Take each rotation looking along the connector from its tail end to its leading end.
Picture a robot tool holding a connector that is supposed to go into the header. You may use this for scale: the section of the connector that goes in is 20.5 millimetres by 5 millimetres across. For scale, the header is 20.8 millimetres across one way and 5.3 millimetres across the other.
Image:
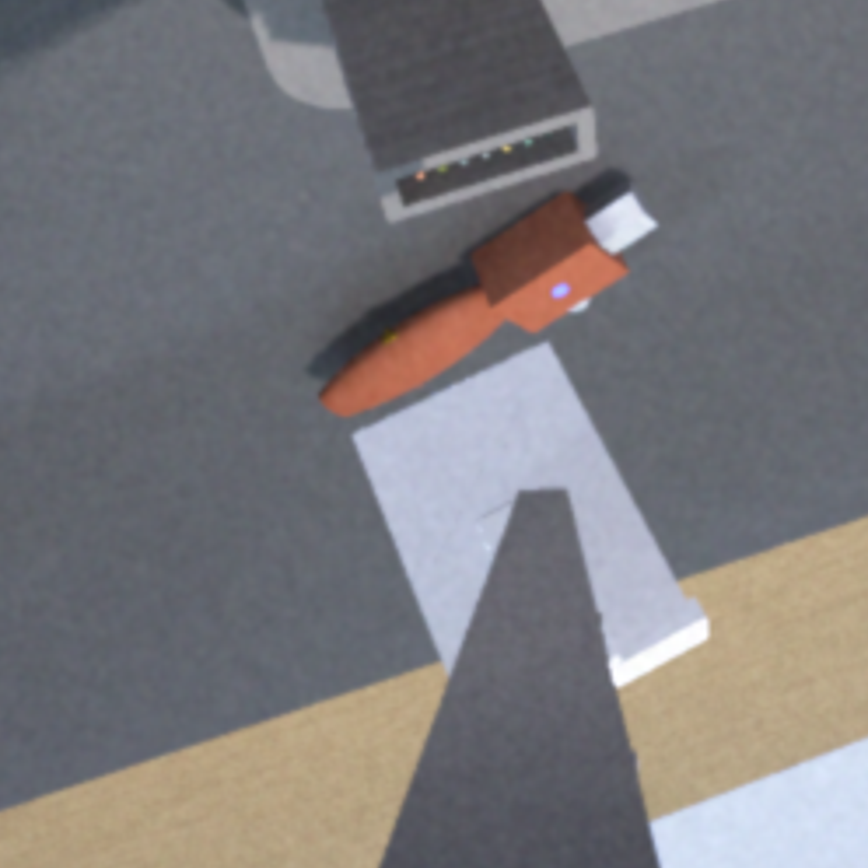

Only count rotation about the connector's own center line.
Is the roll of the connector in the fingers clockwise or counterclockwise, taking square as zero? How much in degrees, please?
Counterclockwise, 4°
